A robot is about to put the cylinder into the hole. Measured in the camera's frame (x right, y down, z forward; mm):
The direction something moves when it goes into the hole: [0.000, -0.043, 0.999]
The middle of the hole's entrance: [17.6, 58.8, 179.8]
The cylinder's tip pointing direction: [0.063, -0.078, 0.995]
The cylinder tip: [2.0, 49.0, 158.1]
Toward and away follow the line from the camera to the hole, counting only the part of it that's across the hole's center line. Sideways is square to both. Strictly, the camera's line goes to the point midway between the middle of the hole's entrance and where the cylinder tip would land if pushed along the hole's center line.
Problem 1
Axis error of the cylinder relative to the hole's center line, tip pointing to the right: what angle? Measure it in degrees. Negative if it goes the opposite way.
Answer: 3.9
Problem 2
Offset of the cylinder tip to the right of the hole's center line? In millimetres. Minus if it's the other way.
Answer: -13.6
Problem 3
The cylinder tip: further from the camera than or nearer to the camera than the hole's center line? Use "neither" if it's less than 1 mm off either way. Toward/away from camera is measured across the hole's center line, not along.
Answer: nearer
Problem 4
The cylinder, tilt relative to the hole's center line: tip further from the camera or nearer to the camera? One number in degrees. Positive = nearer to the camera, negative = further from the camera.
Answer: 1.4
